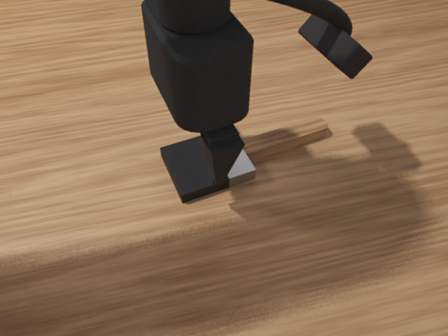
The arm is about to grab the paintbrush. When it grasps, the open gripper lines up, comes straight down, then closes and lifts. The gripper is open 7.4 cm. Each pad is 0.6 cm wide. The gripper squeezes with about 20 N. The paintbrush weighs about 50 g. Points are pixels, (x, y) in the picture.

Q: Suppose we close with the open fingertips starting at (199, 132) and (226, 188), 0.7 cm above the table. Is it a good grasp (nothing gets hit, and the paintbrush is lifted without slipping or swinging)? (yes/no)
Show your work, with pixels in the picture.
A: Way in: clear.
The fingers overlap it by 0.6 cm from their tips.
Width at the pads: 6.0 cm
Once gripped, the pads press on it head-on.
Weight: about 50 g
Center of mass: (233, 154), 2.1 cm horizontally from the middle of where it's gripped
The pads can hold that.
Answer: yes
